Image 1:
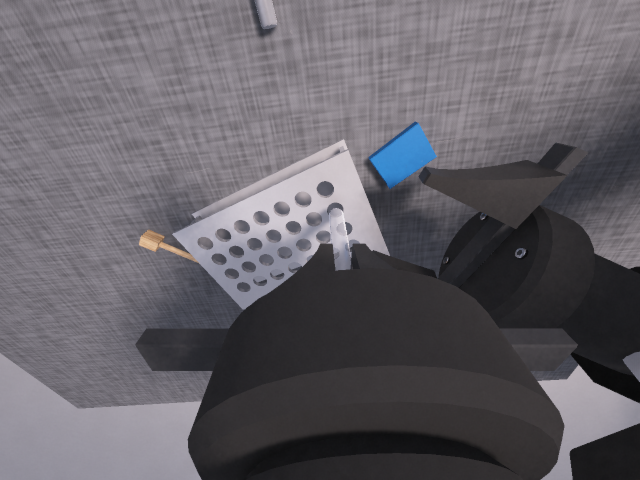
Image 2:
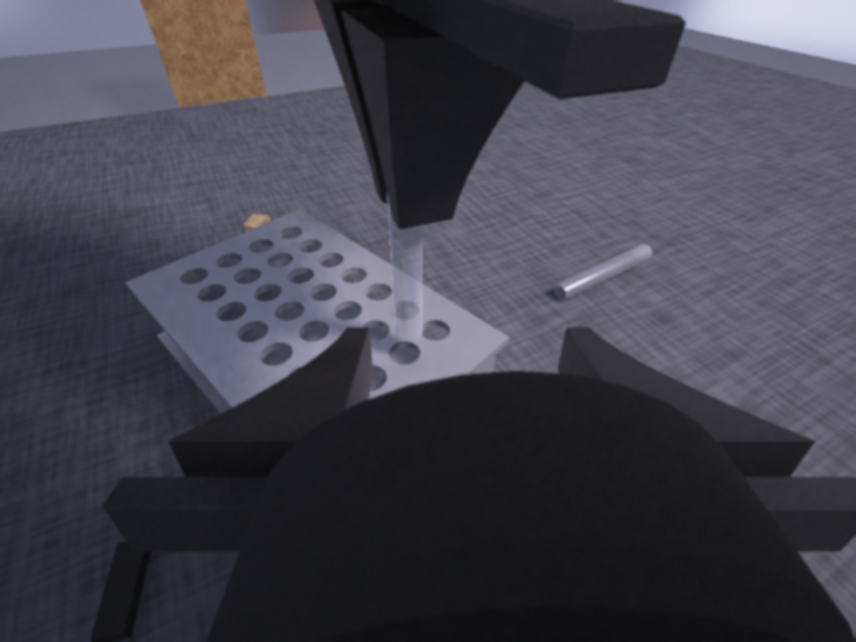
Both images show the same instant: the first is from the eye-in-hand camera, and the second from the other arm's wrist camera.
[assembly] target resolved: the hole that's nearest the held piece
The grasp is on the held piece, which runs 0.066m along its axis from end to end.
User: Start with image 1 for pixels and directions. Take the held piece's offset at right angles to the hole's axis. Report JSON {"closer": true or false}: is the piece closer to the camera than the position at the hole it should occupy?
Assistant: {"closer": true}
